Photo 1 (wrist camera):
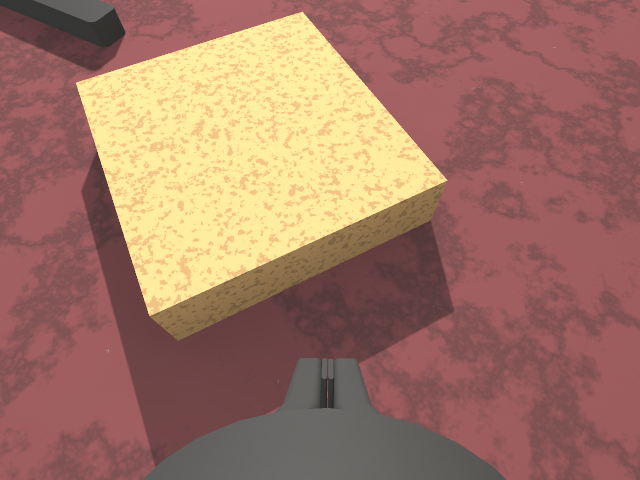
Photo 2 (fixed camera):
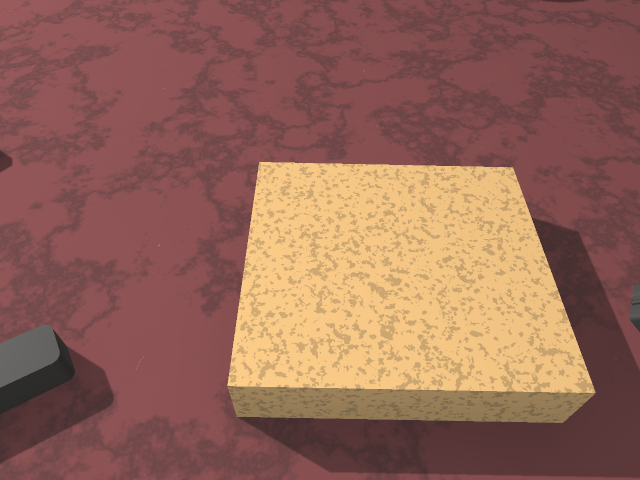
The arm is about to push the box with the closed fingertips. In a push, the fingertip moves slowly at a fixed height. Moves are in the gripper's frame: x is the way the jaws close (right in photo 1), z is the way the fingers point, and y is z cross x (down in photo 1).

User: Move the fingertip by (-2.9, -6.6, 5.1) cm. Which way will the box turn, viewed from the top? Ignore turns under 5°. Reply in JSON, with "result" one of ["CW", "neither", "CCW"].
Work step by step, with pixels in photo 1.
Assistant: The push goes from (327, 381) to (266, 192).
In photo 1, it goes mostly up.
The center of mass is at (250, 150).
The push's line passes through the center of mass.
Pushing up, through the center of mass, slides it with almost no turn.
Answer: {"result": "neither"}
